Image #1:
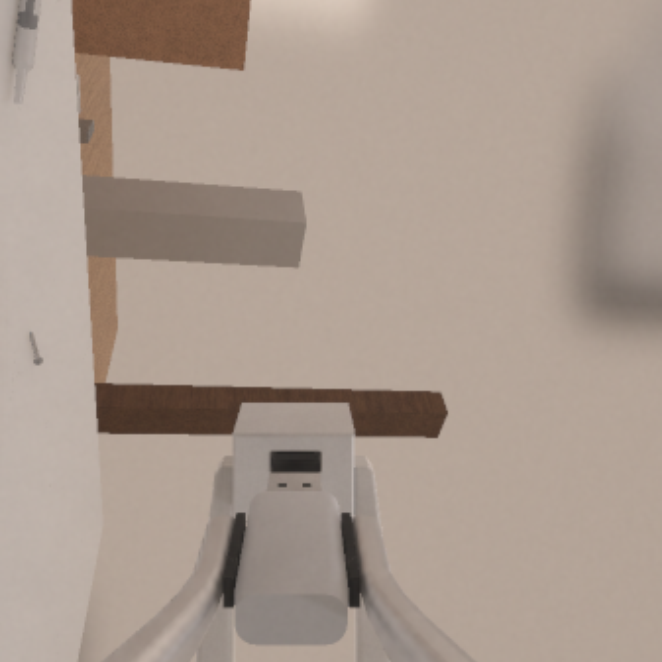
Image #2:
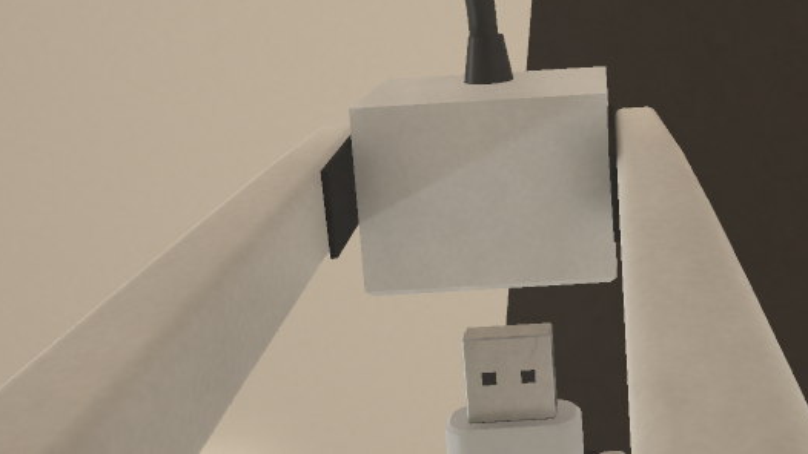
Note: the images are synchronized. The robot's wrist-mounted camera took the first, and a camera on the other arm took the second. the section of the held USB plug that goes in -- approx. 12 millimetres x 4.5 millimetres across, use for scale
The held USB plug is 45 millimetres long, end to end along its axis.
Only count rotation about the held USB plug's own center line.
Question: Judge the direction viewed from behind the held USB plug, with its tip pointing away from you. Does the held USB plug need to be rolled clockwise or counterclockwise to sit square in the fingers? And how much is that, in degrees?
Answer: 0.0°
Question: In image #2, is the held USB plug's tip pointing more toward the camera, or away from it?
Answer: Toward
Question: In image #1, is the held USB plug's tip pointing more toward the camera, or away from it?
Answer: Away
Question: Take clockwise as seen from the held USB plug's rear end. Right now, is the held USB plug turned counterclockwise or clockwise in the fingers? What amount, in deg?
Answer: 0.0°
